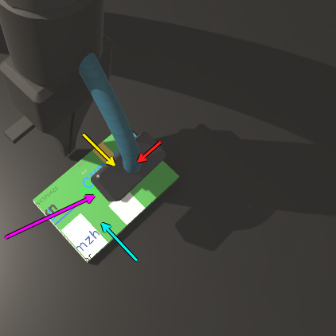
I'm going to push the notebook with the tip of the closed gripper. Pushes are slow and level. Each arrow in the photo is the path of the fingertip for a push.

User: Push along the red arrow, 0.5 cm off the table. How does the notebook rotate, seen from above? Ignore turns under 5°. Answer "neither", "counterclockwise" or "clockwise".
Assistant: neither
